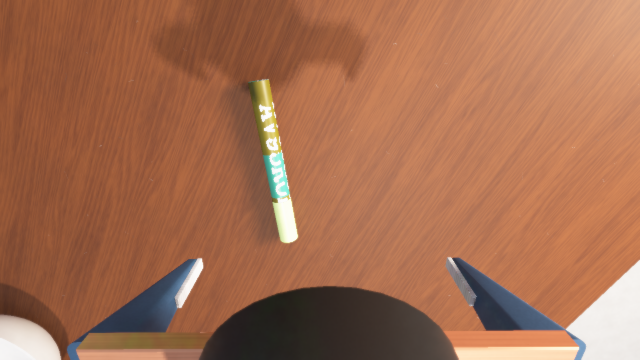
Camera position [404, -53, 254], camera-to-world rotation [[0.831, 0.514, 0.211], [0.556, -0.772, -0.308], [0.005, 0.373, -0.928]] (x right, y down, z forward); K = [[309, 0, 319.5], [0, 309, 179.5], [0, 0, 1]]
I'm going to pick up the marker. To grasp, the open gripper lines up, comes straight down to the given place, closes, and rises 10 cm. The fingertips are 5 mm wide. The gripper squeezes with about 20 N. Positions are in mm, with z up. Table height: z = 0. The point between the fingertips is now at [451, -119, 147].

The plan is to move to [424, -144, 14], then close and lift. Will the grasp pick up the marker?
No.
